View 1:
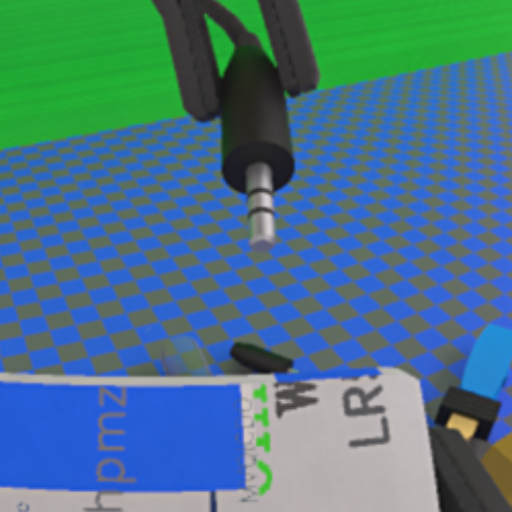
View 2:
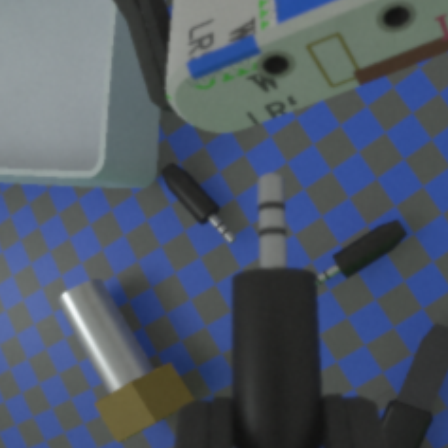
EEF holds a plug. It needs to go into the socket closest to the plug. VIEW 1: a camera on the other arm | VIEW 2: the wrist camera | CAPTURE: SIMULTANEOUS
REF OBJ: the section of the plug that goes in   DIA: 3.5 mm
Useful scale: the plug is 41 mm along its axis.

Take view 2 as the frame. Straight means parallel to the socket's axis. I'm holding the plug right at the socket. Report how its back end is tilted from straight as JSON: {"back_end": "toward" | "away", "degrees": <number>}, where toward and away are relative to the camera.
{"back_end": "away", "degrees": 10.9}
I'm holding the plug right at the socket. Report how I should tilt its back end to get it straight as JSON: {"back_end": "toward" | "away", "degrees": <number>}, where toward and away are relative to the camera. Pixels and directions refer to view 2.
{"back_end": "toward", "degrees": 10.9}
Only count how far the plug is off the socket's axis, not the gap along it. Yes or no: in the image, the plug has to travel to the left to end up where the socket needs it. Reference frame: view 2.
No
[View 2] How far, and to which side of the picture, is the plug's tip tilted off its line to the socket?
2.5° to the right
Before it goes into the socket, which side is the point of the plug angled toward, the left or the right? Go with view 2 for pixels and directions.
It's angled toward the right.
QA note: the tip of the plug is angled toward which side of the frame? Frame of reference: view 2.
Right
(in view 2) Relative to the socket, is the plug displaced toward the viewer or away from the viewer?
Away from the viewer
